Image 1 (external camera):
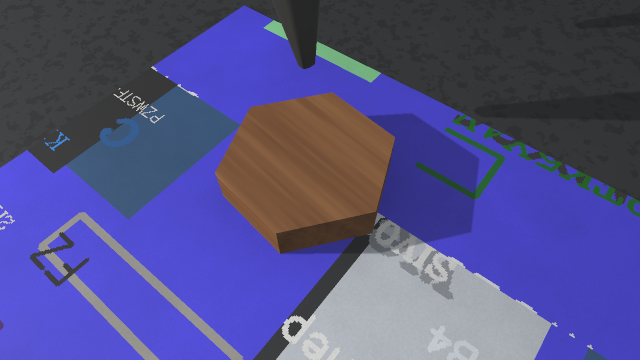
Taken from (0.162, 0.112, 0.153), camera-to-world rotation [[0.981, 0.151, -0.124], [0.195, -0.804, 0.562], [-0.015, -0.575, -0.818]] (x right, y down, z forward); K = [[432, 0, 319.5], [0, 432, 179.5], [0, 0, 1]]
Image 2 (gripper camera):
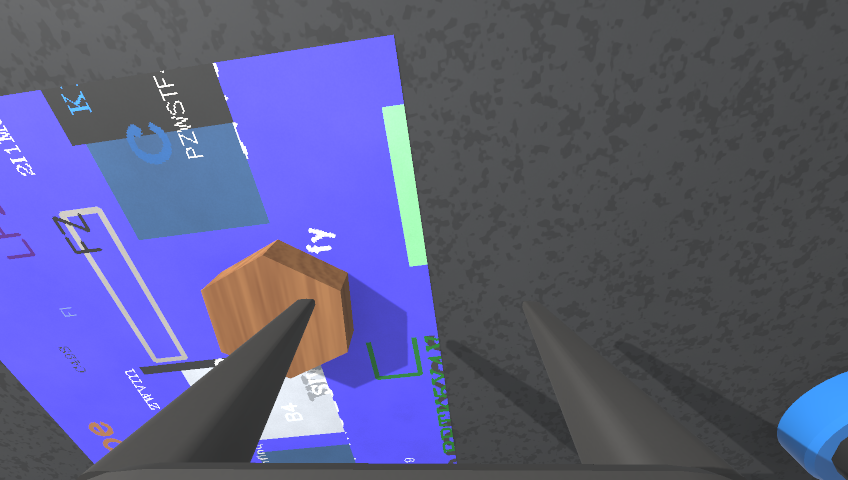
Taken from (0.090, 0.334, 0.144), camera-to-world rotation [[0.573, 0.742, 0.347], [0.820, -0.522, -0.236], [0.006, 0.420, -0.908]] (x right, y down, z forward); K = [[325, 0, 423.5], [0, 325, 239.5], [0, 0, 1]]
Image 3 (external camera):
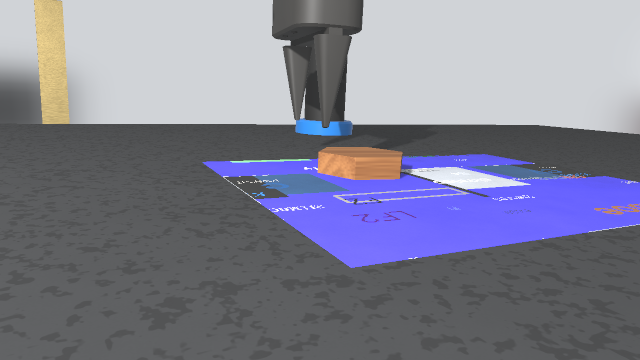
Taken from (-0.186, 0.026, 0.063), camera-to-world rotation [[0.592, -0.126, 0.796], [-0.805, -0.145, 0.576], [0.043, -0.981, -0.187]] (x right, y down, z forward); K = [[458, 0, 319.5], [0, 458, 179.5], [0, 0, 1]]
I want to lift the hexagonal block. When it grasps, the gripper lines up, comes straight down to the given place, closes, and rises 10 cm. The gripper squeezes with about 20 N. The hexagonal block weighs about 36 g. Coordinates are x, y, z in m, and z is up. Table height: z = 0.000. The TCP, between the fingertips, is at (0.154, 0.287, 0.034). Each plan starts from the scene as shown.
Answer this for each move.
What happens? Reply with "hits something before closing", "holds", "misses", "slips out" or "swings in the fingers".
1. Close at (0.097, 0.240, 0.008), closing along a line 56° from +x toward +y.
misses
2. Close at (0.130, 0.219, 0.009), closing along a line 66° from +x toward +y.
holds
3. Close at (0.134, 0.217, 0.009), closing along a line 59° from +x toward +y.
holds
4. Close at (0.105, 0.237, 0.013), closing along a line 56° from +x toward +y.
slips out
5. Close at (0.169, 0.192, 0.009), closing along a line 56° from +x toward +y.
misses
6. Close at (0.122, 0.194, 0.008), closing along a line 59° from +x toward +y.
hits something before closing
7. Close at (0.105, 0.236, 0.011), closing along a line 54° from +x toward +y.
slips out
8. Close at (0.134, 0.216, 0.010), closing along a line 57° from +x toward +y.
holds
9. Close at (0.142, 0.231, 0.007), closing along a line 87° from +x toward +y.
hits something before closing
